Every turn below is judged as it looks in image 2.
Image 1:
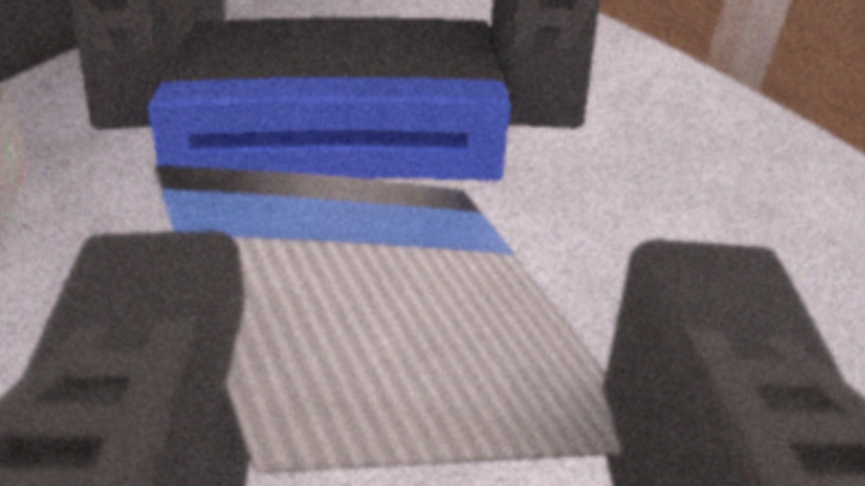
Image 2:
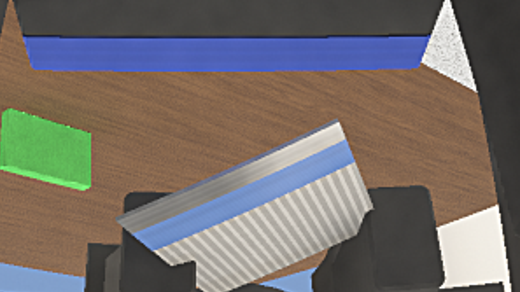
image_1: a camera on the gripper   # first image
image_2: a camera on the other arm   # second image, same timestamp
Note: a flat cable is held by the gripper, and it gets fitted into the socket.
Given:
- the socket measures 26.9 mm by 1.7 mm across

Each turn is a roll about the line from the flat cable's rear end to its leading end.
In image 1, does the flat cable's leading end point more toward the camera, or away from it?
Away
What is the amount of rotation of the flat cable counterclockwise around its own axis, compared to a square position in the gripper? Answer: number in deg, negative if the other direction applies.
16.6
